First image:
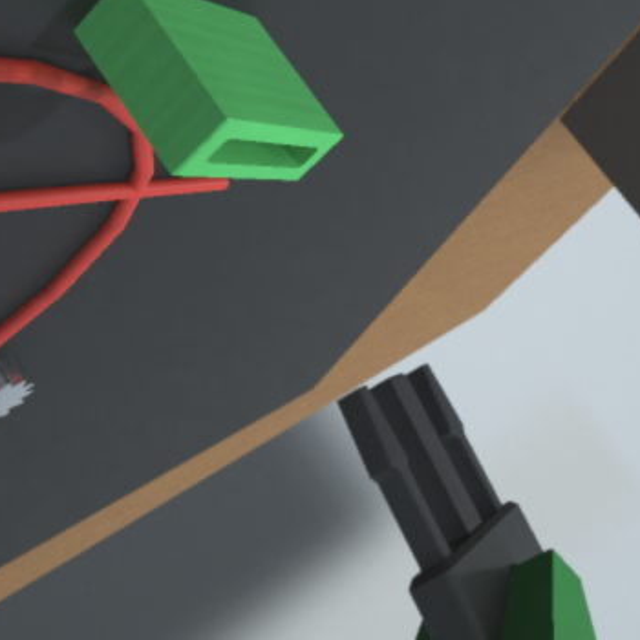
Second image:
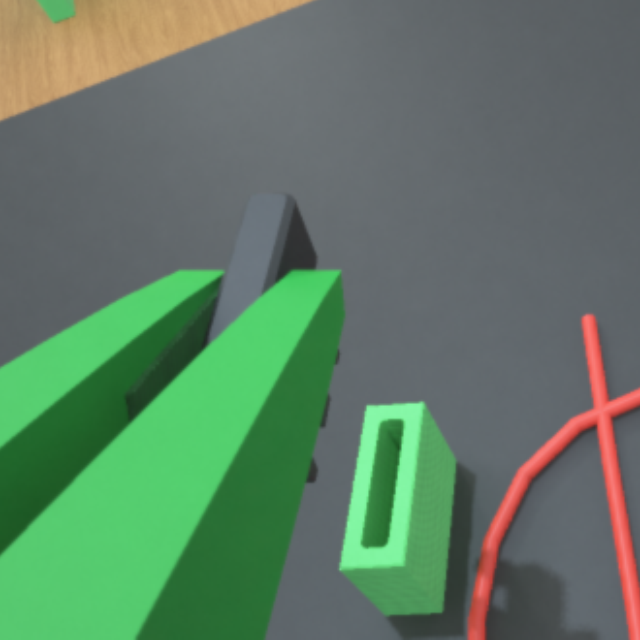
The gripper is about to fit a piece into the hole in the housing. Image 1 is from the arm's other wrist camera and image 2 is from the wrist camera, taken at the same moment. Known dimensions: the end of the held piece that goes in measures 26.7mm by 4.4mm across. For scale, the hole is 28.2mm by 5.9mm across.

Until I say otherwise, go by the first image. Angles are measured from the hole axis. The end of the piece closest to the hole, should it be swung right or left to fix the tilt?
It should be swung left.
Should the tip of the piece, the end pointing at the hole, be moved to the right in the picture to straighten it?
No
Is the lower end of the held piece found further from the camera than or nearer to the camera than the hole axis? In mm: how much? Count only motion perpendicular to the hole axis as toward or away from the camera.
Nearer, 5.2 mm
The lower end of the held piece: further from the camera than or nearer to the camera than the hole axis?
Nearer
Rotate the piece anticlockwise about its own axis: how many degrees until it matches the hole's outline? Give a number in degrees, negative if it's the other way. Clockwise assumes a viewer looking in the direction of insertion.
0
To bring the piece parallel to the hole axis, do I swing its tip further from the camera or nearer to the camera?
Further
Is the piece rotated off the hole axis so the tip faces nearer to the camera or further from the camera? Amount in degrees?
Nearer, 2°
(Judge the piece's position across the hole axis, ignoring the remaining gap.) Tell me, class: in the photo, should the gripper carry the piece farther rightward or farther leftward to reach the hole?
It should carry it farther rightward.
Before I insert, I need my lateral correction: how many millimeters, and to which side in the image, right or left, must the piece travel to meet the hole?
5.4 mm, right
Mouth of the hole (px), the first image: [267, 154]
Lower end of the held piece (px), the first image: [385, 380]
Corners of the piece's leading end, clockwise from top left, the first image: [335, 401], [358, 387], [428, 362], [408, 374]
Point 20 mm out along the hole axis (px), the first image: [332, 246]
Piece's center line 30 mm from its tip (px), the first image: [479, 564]
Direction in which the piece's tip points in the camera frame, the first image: [-0.48, -0.85, 0.21]
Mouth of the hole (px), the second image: [383, 480]
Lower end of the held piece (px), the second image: [315, 413]
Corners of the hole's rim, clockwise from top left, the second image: [379, 419], [405, 418], [387, 547], [359, 548]
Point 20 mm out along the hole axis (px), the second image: [353, 438]
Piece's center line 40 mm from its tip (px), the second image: [251, 286]
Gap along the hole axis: 43.9 mm
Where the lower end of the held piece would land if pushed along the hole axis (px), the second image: [390, 512]
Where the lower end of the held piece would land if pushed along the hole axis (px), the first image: [232, 162]
